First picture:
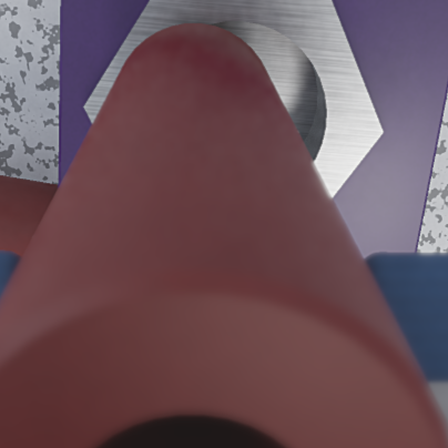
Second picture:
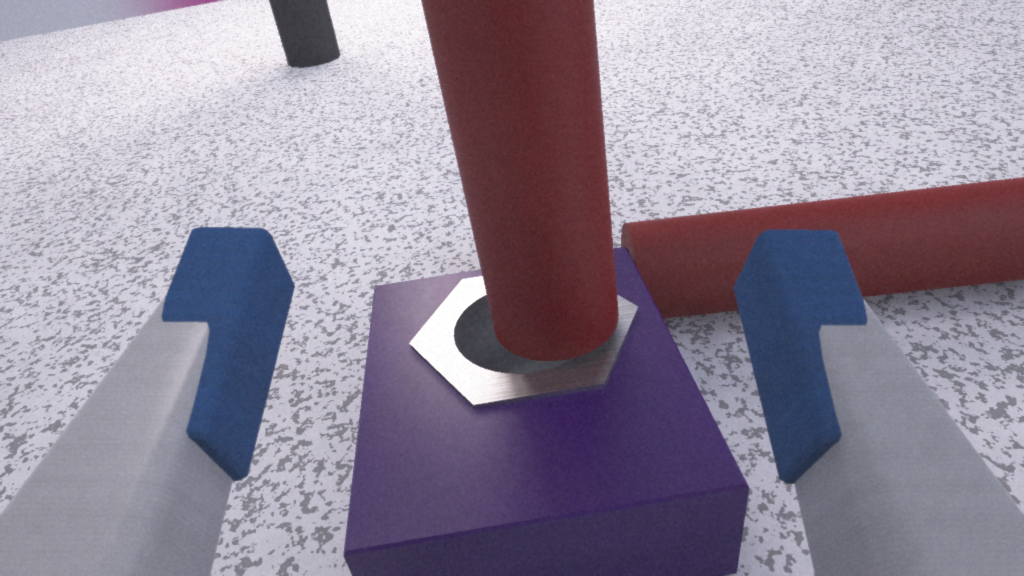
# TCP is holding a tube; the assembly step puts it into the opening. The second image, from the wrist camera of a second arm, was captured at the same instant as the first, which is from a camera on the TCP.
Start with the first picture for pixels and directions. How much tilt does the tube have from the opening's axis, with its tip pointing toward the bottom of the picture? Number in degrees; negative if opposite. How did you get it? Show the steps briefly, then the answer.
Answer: Tip at [193, 108]
50 mm back along its center line: [193, 172]
If it were straight, that would be at [177, 172]
The difference has a component of 0.5 px toward the top of the picture
At about 6.77 px/mm, that's 0.5 / 6.77 = 0.1 mm
Its tail end leans asin(0.1 / 50) = 0° that way
So: 0
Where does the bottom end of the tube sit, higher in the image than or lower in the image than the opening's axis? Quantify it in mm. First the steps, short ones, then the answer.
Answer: Tip at [193, 108], opening at [233, 119]
Gap along the axis ≈ 1.7 mm
Pushed straight in, it lands at [193, 106]
Its miss has a component of 12.6 px toward the top of the picture
Scale that way ≈ 5.08 px/mm
Offset = 12.6 / 5.08 = 2.5 mm
So: higher, 2.5 mm
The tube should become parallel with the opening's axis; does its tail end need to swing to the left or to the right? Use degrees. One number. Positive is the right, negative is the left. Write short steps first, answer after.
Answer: Tip at [193, 108]
50 mm back along its center line: [193, 172]
If it were straight, that would be at [177, 172]
The difference has a component of 15.2 px to the right
At about 6.87 px/mm, that's 15.2 / 6.87 = 2.2 mm
Its tail end leans asin(2.2 / 50) = 3° that way, so its tip points to the left
So: -3
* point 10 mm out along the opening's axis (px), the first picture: [232, 130]
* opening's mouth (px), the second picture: [524, 324]
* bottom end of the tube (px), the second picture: [555, 318]
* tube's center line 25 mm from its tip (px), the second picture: [543, 235]
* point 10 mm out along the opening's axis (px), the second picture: [520, 293]
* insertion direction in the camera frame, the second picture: [0.11, 0.82, 0.56]
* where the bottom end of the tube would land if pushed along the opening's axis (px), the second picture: [556, 324]
